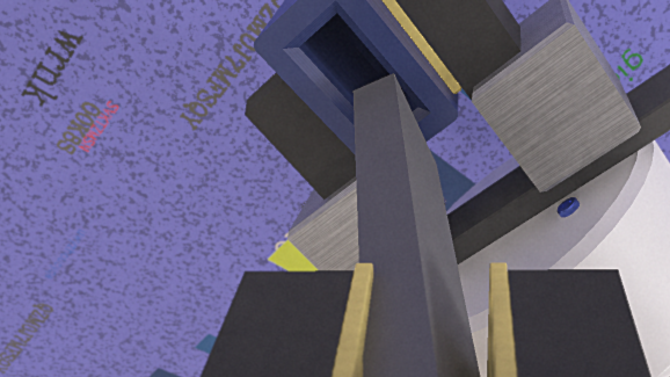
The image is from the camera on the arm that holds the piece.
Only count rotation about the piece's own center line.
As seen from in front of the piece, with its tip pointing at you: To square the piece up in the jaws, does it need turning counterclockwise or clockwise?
Counterclockwise
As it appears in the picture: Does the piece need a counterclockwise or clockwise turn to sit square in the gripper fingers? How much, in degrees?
20.3° clockwise
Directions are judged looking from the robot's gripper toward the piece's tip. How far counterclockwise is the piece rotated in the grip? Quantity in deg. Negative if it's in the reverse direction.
+20.3
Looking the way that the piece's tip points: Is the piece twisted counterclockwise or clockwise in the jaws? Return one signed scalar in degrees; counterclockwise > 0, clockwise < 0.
+20.3
